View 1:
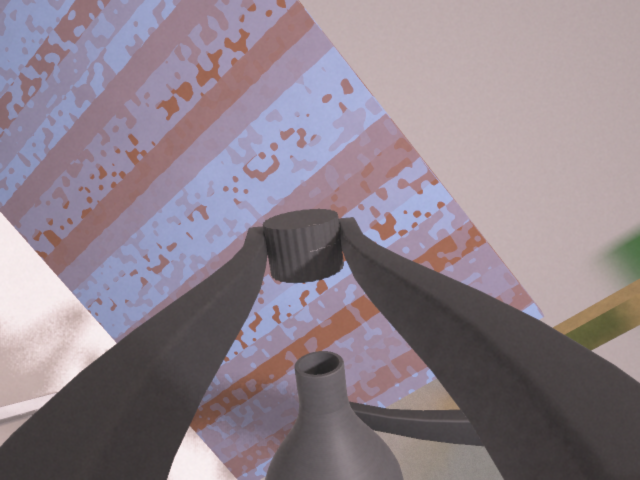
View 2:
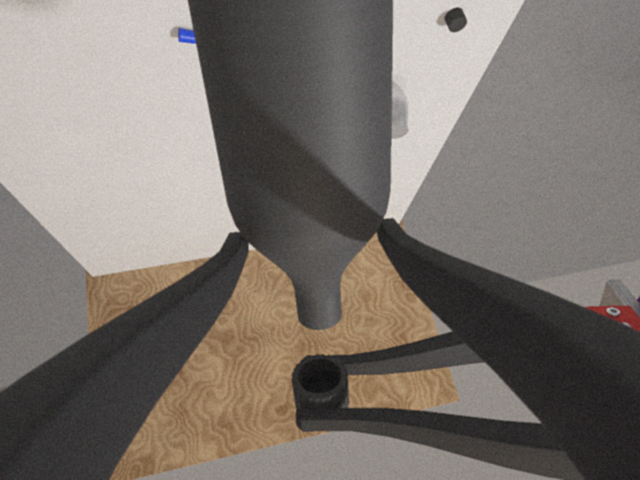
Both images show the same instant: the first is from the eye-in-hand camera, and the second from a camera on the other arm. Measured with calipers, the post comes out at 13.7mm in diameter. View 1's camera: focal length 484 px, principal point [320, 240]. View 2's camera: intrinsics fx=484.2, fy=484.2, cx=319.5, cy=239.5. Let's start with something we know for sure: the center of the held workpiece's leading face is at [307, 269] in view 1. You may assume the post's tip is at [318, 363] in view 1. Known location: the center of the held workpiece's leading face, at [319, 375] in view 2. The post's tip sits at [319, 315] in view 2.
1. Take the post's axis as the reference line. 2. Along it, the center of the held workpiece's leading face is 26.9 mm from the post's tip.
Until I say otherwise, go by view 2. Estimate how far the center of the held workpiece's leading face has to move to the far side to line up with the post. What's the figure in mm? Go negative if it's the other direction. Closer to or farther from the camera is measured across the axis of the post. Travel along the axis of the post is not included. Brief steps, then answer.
View 2: leading end at [319, 375], post at [319, 315]
View 1: leading end at [307, 269], post at [318, 363]
Let g be the gap along the axis, d the offset away from view 2's camera, and s the offset to the right in view 2
s ≈ -1.9 mm
In view 2 it looks 20.0 mm out along the axis: 0.75 g - 0.66 d - 0.01 s = 20.0
In view 1 it looks -0.1 mm across the axis (right is positive): -0.99 d - 0.11 s = -0.1
Solving: g = 26.9 mm, d = 0.3 mm
So: -0.3
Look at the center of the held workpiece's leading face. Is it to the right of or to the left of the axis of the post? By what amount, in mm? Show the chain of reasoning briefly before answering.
Leading end at [319, 375], post at [319, 315]
Gap along the axis ≈ 26.9 mm
Pushed straight on, it lands at [313, 315]
Its miss has a component of 6.1 px left
Scale that way ≈ 3.25 px/mm
Offset = 6.1 / 3.25 = 1.9 mm
So: left, 1.9 mm
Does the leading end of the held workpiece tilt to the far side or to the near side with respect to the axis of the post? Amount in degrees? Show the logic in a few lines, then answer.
Leading end at [319, 375]
10 mm back along its center line: [321, 394]
If it were straight, that would be at [321, 395]
The difference has a component of 0.5 px to the far side
At about 2.31 px/mm, that's 0.5 / 2.31 = 0.2 mm
Its rear end leans asin(0.2 / 10) = 1° that way, so its leading end points to the near side
So: near side, 1 degree
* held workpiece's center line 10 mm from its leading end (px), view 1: [302, 232]
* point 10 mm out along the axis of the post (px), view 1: [315, 330]
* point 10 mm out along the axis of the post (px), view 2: [321, 339]
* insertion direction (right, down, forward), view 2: [-0.07, -0.84, -0.54]
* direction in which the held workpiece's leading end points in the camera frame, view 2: [-0.07, -0.83, -0.56]
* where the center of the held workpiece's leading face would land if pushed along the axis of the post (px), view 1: [318, 359]
